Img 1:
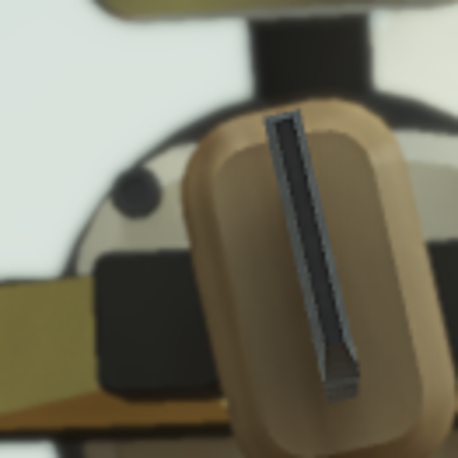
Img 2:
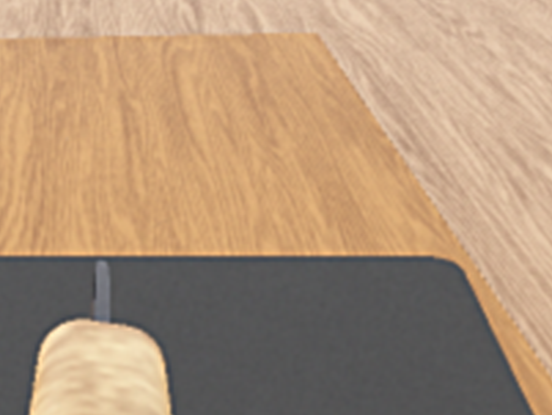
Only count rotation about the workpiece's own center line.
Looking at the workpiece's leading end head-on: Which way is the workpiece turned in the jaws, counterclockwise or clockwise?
counterclockwise

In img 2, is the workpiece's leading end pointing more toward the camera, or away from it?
away

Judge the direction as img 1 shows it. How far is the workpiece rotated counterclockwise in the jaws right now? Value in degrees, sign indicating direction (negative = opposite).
+11
